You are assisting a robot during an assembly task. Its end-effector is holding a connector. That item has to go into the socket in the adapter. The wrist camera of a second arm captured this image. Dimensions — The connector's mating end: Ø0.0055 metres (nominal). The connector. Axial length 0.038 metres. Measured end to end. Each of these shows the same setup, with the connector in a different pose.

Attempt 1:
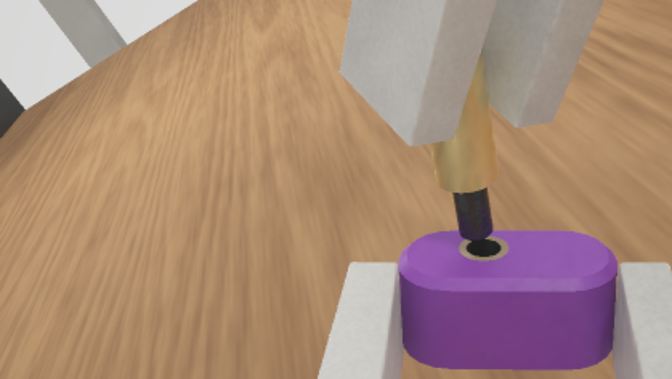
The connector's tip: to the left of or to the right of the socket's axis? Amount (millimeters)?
Left, 1 mm

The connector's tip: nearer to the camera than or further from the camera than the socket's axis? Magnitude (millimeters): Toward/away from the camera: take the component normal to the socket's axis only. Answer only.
0 mm

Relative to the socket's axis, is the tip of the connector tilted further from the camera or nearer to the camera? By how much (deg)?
Further, 5.2°
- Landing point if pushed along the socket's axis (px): (477,249)

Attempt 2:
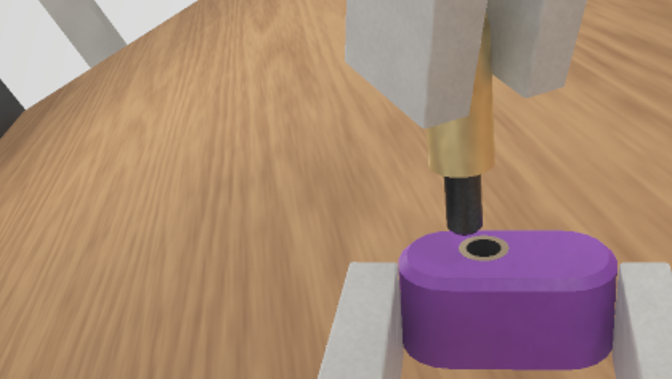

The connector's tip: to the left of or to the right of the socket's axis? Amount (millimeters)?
Left, 3 mm

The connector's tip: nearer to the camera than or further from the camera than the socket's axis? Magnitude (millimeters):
Nearer, 7 mm

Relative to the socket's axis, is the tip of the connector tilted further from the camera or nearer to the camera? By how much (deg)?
Nearer, 0.3°
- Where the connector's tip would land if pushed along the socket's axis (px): (465,272)

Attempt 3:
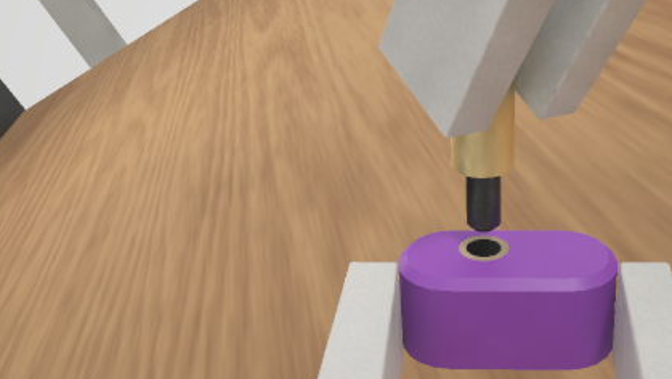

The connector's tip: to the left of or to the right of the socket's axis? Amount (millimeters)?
0 mm

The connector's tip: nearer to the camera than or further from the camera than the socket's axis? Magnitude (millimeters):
0 mm

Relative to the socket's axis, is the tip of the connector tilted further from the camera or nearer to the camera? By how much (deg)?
Further, 0.7°
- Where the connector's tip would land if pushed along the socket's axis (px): (483,248)

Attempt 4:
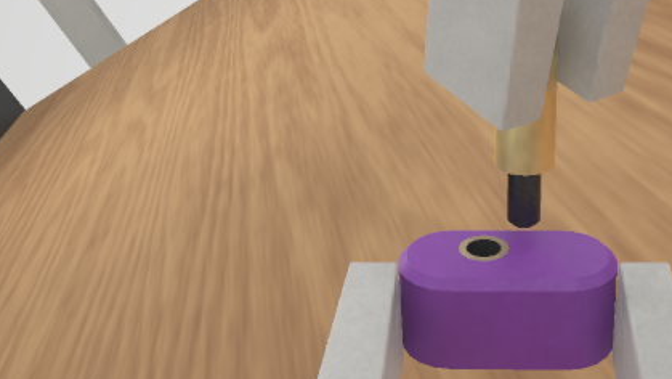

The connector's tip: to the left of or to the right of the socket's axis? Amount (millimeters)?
Right, 6 mm

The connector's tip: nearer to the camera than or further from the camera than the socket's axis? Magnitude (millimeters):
Further, 6 mm

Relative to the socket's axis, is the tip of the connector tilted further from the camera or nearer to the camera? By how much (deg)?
0.0°
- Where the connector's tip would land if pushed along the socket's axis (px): (523,231)

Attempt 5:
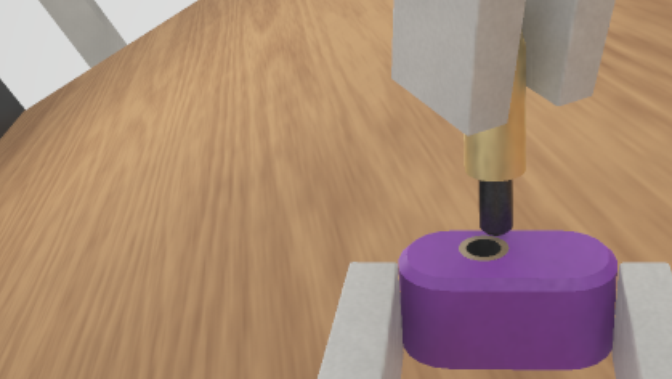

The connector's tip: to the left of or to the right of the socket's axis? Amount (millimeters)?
Right, 2 mm

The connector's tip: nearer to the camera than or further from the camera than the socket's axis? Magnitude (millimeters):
Further, 3 mm

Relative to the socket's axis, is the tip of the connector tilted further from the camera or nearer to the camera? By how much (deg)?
Nearer, 1.4°
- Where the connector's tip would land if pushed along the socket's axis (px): (496,238)

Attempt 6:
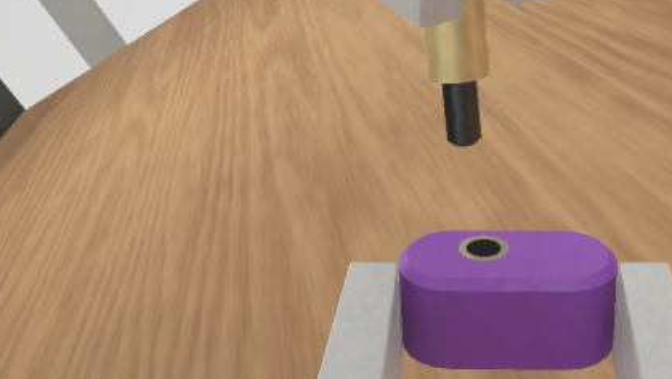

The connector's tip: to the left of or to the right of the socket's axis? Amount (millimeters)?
Left, 3 mm

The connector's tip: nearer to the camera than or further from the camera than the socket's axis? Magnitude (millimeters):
Further, 4 mm

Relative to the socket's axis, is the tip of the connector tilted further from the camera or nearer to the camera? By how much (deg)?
Nearer, 5.1°
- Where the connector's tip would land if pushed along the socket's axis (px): (466,236)

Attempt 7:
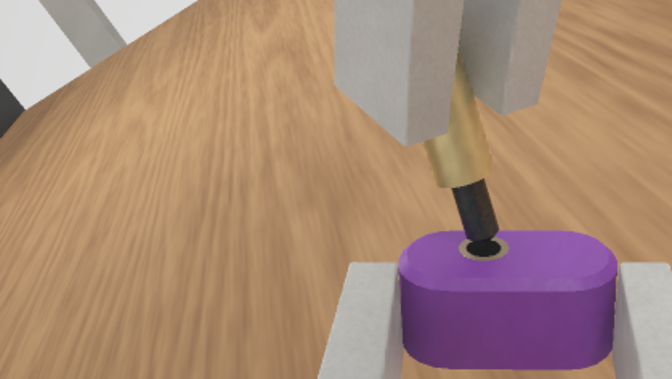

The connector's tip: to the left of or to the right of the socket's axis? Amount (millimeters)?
0 mm

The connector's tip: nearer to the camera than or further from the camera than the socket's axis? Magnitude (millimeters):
0 mm

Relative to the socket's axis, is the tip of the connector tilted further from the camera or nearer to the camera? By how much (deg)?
Nearer, 6.3°
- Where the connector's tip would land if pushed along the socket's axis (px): (484,247)

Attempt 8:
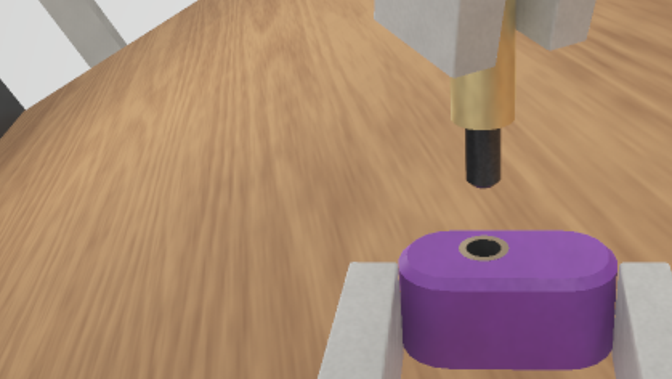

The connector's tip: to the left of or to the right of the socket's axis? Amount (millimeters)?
0 mm

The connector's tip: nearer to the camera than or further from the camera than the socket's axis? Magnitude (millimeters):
0 mm

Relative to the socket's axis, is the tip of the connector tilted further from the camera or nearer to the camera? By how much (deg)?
0.0°
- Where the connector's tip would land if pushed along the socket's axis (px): (483,248)
